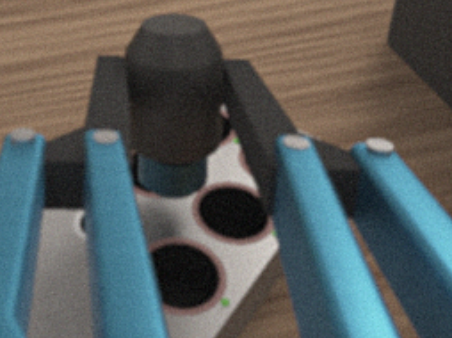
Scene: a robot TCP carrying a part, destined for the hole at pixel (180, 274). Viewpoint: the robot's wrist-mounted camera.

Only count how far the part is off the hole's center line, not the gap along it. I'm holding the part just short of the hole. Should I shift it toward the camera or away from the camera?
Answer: I should shift it toward the camera.
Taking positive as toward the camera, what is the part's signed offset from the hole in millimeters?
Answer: -22 mm
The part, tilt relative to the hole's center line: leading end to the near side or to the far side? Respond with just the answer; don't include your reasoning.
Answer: Near side
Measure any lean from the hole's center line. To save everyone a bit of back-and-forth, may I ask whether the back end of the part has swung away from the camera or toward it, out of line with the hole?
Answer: Away
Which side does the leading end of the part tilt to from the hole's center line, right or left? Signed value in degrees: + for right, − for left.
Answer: 2
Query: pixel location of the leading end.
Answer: (172, 185)
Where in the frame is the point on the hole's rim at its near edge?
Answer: (179, 309)
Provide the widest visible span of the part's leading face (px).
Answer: 48
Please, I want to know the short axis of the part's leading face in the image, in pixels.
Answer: 27
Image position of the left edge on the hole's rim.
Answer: (141, 270)
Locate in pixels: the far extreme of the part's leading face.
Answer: (173, 172)
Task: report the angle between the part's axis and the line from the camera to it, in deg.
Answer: 57
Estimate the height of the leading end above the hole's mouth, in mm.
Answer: 7
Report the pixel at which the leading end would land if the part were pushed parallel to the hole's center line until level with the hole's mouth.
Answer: (172, 205)
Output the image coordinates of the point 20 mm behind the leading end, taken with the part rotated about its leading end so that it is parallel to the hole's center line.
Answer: (175, 125)
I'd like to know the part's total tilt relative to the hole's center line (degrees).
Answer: 11
